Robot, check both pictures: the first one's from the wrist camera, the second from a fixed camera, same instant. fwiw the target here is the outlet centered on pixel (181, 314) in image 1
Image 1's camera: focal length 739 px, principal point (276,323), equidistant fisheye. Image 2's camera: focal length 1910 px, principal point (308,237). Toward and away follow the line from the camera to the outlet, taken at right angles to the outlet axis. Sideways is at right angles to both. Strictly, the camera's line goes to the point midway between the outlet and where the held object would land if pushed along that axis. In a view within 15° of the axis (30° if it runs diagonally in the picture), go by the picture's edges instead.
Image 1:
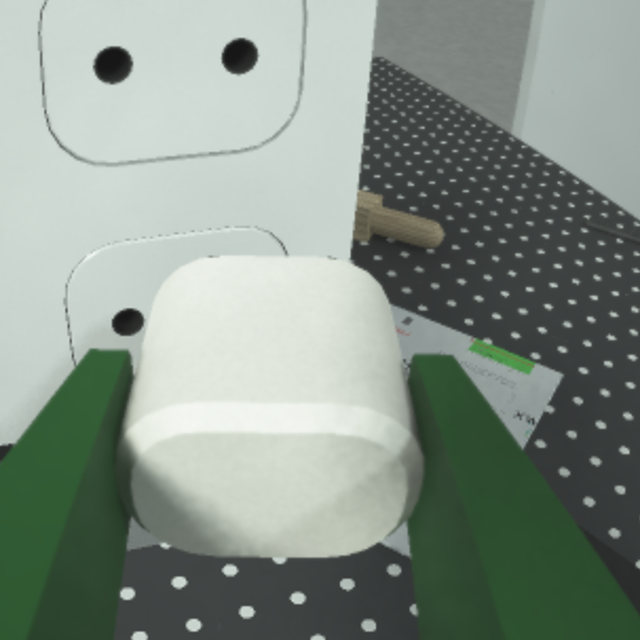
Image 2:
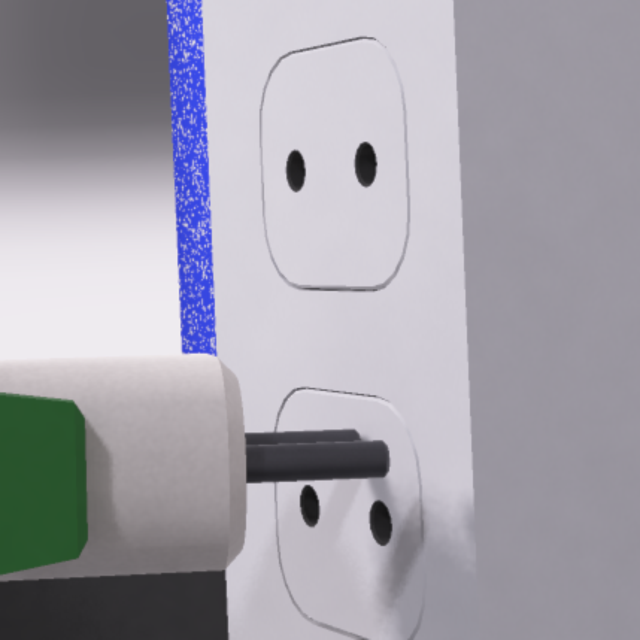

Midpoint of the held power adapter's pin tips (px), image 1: (272,265)
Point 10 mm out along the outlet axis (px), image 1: (195,347)
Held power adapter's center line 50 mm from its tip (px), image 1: (269,483)
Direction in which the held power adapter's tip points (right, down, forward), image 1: [0.00, -0.56, 0.83]
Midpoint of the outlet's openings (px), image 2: (343,514)
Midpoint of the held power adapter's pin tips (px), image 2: (372,452)
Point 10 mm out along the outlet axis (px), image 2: (275,522)
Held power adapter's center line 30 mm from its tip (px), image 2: (125,462)
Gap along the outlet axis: 3.9 mm
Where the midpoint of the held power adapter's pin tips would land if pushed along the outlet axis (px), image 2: (399,449)
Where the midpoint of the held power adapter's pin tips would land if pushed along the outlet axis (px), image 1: (265,254)

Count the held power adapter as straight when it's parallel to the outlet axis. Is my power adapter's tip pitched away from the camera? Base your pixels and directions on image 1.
Yes.

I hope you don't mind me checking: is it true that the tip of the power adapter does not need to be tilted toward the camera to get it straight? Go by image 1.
No

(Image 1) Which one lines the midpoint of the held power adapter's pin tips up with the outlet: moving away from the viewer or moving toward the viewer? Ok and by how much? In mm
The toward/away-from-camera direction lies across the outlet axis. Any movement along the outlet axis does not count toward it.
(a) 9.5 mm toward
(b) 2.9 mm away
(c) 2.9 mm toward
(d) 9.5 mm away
b

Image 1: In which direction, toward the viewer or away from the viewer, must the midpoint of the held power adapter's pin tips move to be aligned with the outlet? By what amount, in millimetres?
Away, 2.9 mm

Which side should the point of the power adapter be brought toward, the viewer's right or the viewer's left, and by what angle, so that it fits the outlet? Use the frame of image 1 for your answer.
The viewer's left, 17°

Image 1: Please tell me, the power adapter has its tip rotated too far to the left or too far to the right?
Too far to the right.

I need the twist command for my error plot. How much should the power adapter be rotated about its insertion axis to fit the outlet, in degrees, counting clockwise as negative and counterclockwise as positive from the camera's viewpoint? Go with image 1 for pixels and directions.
-2°

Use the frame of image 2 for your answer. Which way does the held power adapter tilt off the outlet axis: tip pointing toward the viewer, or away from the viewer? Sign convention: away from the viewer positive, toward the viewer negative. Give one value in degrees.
-19
